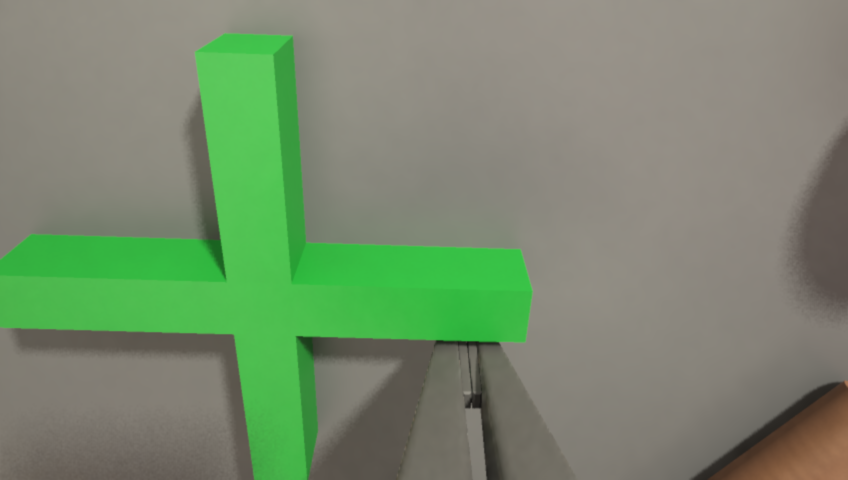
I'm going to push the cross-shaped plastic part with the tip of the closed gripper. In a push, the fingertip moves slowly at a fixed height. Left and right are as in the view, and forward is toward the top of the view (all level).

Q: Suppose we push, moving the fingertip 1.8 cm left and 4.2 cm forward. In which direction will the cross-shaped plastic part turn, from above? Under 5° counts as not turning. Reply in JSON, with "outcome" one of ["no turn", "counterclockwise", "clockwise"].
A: {"outcome": "counterclockwise"}

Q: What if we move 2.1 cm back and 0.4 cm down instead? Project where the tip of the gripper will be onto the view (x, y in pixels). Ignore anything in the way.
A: (462, 396)

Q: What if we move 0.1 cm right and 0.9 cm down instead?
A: (466, 325)
